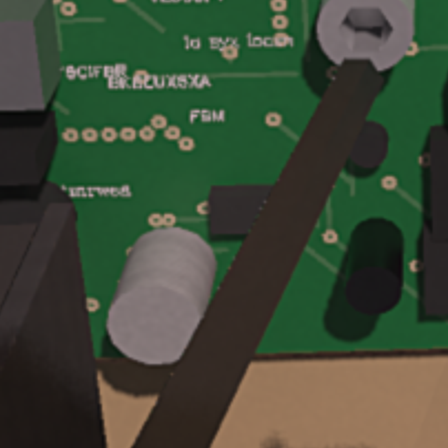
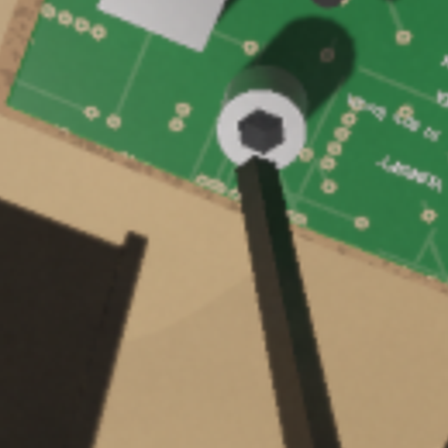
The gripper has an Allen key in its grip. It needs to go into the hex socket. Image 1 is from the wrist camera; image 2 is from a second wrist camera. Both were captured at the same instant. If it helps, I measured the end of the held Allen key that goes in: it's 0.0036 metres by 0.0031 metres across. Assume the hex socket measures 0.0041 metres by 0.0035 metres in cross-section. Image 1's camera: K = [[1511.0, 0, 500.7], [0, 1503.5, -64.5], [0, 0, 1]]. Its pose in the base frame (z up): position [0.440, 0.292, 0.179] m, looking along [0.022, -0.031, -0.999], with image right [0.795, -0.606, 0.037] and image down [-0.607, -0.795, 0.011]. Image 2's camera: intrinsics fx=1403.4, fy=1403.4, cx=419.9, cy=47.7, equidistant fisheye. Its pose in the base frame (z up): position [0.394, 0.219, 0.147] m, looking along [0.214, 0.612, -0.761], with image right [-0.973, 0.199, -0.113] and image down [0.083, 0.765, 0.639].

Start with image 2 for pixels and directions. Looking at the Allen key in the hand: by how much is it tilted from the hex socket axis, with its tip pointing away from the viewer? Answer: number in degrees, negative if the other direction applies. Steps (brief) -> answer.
If it were straight, the Allen key would be seen about 27° from end-on
It's seen about 31° from end-on
Its rear end leans 31 - 27 = 4° away from the viewer, so its tip points toward the viewer
=> -4

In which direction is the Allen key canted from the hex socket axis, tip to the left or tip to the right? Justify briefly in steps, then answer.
Tip at (257, 173)
20 mm back along its center line: (289, 338)
If it were straight, that would be at (236, 319)
The difference has a component of 55.7 px to the right
At about 16.33 px/mm, that's 55.7 / 16.33 = 3.4 mm
Its rear end leans asin(3.4 / 20) = 10° that way, so its tip points to the left
=> Left

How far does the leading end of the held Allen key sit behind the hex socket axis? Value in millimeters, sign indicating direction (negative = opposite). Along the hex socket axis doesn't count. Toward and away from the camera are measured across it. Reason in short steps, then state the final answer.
Image 2: tip at (257, 173), hex socket at (261, 131)
Image 1: tip at (359, 77), hex socket at (365, 29)
Let g be the gap along the axis, d the offset away from image 2's camera, and s the offset to the right in image 2
s ≈ 0.1 mm
In image 2 it looks 3.1 mm out along the axis: 0.42 g + 0.91 d = 3.1
In image 1 it looks 3.3 mm out along the axis: 0.42 g - 0.84 d + 0.35 s = 3.3
Solving: g = 7.6 mm, d = -0.1 mm
=> -0.1

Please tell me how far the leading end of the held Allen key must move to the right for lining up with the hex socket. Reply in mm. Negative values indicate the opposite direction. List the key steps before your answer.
Tip at (257, 173), hex socket at (261, 131)
Gap along the axis ≈ 7.6 mm
Pushed straight in, it lands at (263, 131)
Its miss has a component of 1.7 px to the right
Scale that way ≈ 12.73 px/mm
Offset = 1.7 / 12.73 = 0.1 mm
=> -0.1

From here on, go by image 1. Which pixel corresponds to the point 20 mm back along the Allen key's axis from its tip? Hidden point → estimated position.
(278, 235)

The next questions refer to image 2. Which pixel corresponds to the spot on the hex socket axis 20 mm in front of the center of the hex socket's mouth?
(242, 258)

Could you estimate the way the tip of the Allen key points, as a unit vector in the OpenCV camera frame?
[-0.20, -0.43, 0.88]

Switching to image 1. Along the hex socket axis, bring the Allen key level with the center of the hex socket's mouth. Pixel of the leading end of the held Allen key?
(363, 31)

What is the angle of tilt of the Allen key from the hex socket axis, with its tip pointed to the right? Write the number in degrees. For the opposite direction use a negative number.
10

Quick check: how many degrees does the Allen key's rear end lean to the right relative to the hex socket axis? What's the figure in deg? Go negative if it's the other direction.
-10
